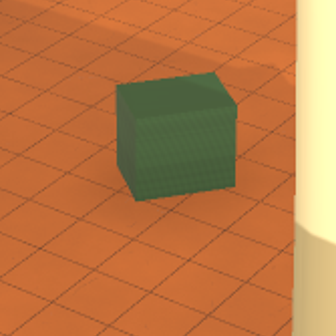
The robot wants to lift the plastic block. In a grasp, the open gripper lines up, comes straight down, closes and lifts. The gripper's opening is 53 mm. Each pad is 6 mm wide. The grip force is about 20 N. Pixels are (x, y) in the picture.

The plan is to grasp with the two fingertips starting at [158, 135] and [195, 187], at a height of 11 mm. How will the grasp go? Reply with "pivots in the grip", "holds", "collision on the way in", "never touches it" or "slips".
holds
